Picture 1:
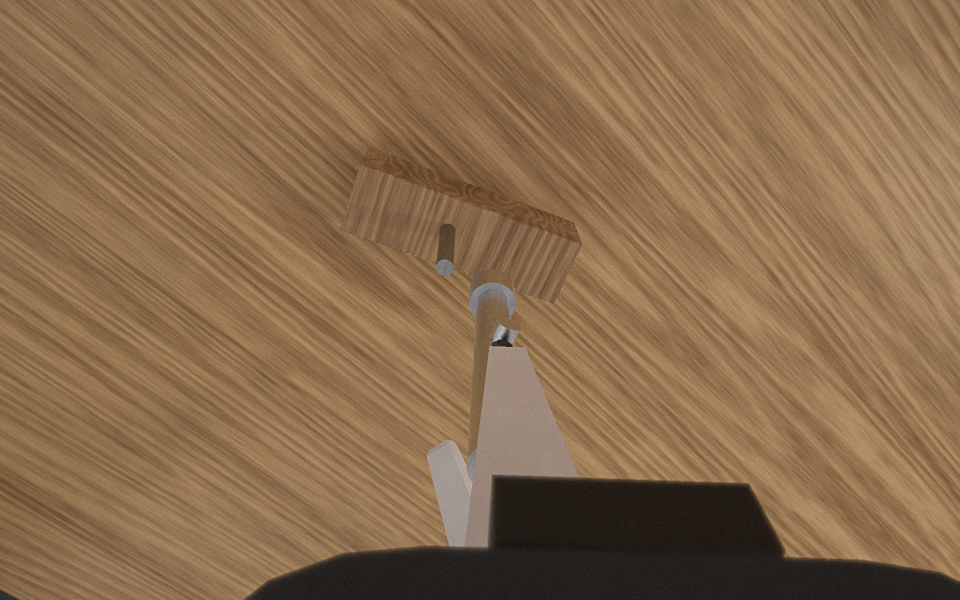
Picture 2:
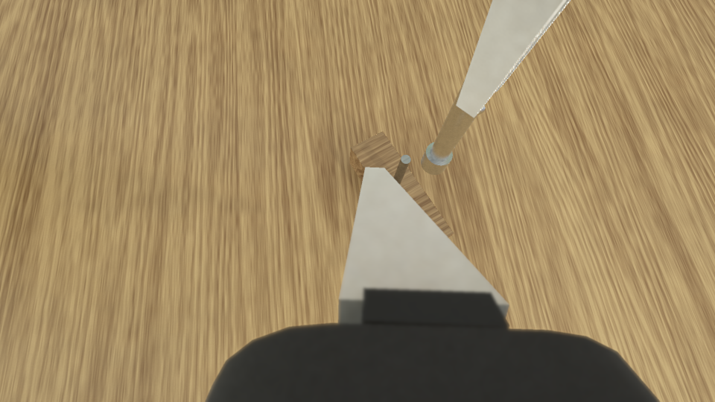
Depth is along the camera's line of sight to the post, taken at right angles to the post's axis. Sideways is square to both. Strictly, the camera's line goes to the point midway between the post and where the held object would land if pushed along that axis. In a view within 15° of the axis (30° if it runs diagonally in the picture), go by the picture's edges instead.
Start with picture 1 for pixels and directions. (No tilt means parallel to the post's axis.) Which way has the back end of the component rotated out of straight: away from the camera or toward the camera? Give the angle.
Toward the camera, 3°
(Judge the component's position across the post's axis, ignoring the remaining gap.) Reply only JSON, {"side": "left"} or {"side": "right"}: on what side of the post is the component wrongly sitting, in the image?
{"side": "right"}
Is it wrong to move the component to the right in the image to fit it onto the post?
Yes
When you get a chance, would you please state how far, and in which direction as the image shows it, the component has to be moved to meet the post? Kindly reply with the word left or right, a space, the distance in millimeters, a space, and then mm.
left 14.2 mm
